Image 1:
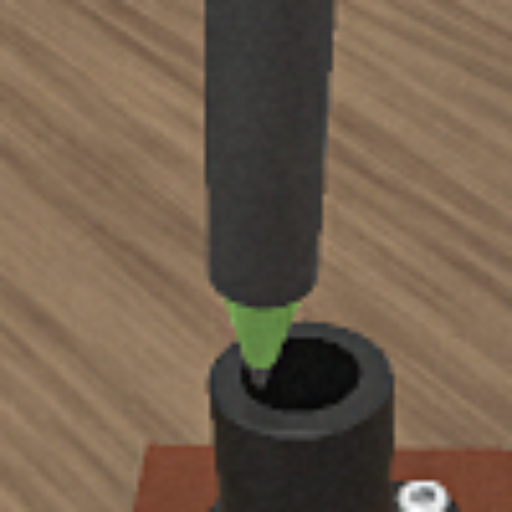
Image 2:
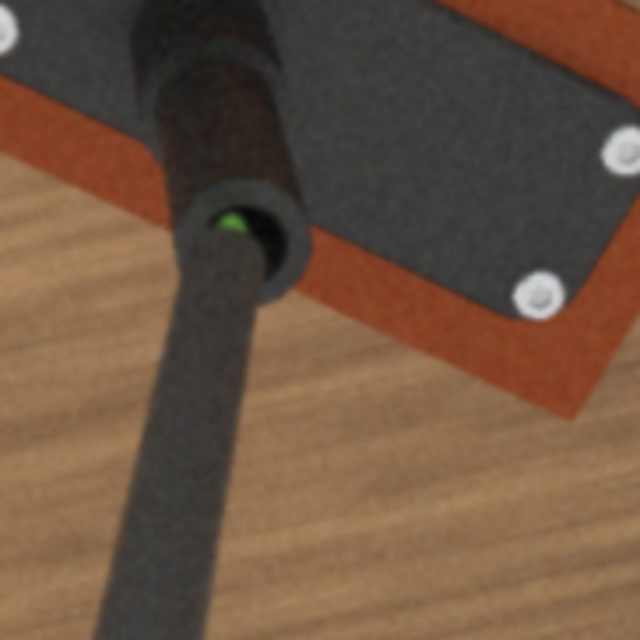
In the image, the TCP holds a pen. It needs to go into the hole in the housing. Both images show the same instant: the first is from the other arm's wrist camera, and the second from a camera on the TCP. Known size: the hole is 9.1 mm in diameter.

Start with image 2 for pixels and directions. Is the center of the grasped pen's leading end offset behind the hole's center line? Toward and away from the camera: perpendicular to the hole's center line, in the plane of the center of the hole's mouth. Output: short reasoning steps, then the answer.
Image 2: leading end at (234, 216), hole at (243, 246)
Image 1: leading end at (259, 383), hole at (300, 373)
Let g be the gap along the axis, d the offset away from image 2's camera, and s the offset to the right in image 2
s ≈ -0.3 mm
In image 2 it looks -3.1 mm out along the axis: 0.4 g + 0.92 d = -3.1
In image 1 it looks -0.6 mm out along the axis: 0.79 g + 0.35 d + 0.51 s = -0.6
Solving: g = 1.1 mm, d = -3.9 mm
Answer: no

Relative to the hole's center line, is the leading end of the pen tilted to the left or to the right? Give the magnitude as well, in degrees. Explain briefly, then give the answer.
Leading end at (234, 216)
50 mm back along its center line: (184, 459)
If it were straight, that would be at (283, 455)
The difference has a component of 97.1 px to the left
At about 12.54 px/mm, that's 97.1 / 12.54 = 7.7 mm
Its tail end leans asin(7.7 / 50) = 9° that way, so its leading end points to the right
Answer: right, 9 degrees

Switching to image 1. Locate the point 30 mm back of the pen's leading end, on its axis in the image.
(269, 32)

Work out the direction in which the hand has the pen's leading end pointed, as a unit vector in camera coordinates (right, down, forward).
[-0.04, 0.59, 0.81]

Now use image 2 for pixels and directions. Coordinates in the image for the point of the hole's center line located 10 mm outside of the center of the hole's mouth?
(252, 287)

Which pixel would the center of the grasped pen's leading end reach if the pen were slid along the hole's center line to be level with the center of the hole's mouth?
(233, 212)

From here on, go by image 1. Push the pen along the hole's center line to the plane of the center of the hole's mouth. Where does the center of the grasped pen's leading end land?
(260, 396)

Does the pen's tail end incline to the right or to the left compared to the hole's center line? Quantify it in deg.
right, 4 degrees

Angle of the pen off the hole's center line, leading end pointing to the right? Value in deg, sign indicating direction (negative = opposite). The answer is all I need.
-4
